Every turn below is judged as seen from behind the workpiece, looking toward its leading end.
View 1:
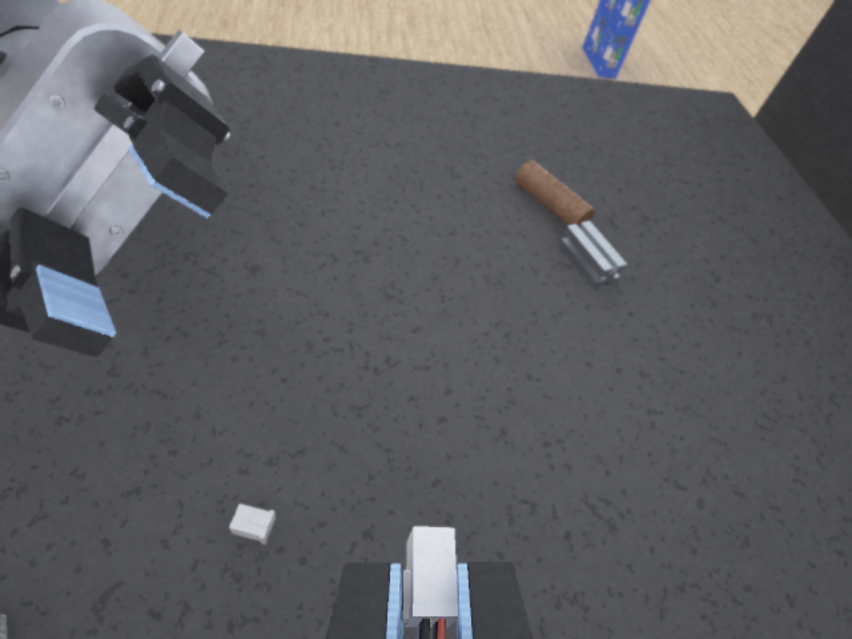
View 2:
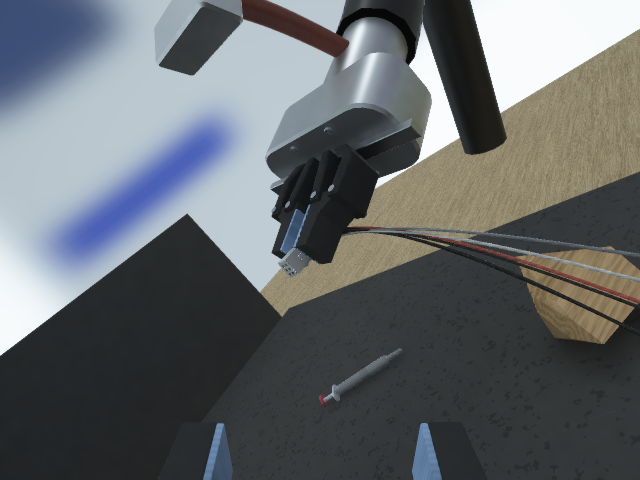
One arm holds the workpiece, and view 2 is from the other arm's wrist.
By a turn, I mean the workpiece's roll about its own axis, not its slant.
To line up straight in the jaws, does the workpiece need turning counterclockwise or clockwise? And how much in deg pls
9° counterclockwise
